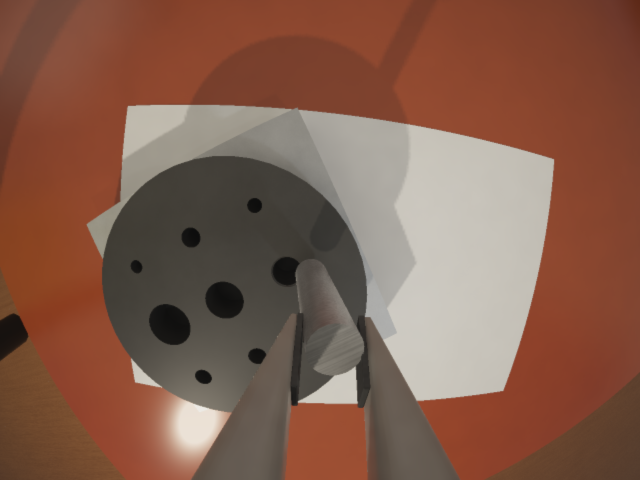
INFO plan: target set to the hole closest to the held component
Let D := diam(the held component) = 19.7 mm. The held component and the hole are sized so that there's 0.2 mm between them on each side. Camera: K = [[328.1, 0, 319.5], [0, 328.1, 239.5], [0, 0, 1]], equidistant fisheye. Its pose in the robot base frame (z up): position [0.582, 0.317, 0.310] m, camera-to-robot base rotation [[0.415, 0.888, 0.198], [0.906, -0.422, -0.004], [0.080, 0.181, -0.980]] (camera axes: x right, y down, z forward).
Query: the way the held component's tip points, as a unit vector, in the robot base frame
[0.03, -0.04, -1.00]
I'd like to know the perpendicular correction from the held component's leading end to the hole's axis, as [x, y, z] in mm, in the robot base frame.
[-4.0, -15.1, 0.0]
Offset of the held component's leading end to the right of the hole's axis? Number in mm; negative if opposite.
15
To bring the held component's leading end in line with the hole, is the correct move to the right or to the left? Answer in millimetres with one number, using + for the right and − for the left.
-15
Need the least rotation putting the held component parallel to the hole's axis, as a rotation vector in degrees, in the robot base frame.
[2, 2, 0]
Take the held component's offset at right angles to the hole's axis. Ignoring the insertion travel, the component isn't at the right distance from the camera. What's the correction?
Move it farther from the camera.
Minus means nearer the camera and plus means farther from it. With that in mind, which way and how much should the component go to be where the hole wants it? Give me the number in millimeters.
+2 mm
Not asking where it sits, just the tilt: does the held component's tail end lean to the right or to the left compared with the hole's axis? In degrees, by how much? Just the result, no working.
right, 1°
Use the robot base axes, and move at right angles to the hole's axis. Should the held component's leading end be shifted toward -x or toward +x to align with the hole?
-x
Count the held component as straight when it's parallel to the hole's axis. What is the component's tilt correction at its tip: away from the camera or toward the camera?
The tip needs 2° toward the camera.
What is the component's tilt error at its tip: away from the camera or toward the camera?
The tip is off by 2° away from the camera.
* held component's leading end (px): (311, 274)
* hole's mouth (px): (287, 271)
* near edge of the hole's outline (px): (286, 257)
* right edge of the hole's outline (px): (302, 270)
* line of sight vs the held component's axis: 15°
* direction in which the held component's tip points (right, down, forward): [-0.10, -0.14, 0.98]
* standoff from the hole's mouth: 16 mm
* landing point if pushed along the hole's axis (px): (309, 267)
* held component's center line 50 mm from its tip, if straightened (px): (316, 302)
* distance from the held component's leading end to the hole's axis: 16 mm
